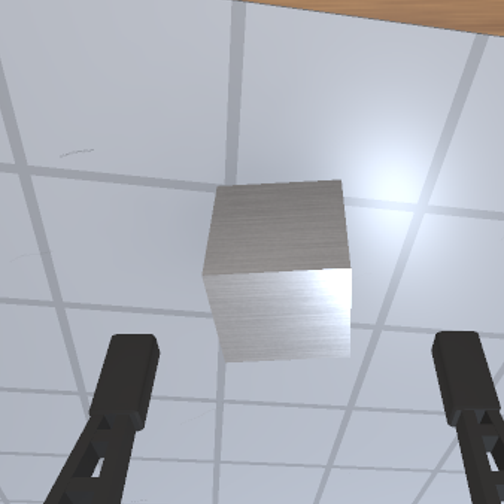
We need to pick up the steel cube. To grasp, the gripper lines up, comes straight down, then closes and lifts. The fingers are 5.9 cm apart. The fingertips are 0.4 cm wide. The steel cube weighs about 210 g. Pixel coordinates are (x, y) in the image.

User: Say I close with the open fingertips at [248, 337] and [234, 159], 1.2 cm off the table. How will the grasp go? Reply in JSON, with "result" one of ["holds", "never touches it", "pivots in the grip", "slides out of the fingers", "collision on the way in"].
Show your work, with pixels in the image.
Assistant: Way in: clear.
The fingers overlap it by 1.8 cm from their tips.
Width at the pads: 2.9 cm
Once gripped, the pads press on it head-on.
Weight: about 210 g
Center of mass: [283, 270], 1.0 cm horizontally from the middle of where it's gripped
The pads can hold that.
Answer: {"result": "holds"}
